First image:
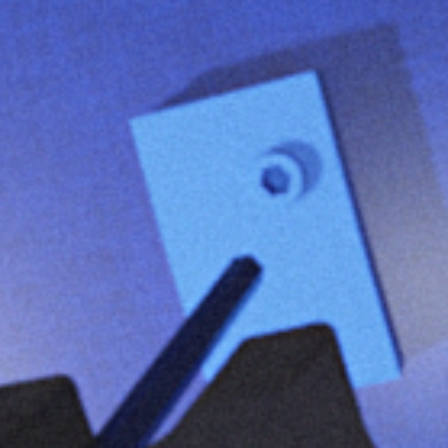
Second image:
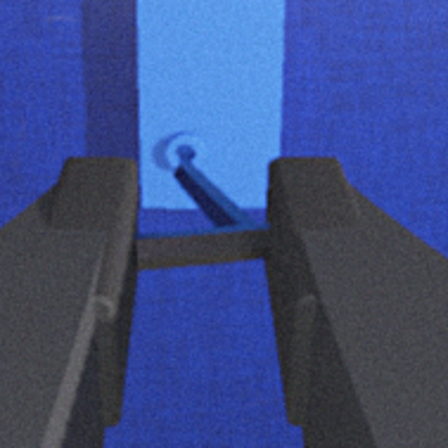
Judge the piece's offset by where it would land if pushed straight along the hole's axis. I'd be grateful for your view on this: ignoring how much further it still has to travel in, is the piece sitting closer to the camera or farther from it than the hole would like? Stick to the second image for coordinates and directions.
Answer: closer
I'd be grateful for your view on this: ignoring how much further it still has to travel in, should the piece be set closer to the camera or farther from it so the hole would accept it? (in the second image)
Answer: farther
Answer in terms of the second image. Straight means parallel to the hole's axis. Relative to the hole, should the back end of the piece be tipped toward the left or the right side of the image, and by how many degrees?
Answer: Toward the left side, 12 degrees
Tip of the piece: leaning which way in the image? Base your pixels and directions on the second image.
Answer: Left
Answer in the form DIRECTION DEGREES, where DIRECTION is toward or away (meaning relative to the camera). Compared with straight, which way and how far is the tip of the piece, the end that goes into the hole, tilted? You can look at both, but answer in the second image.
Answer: away 13
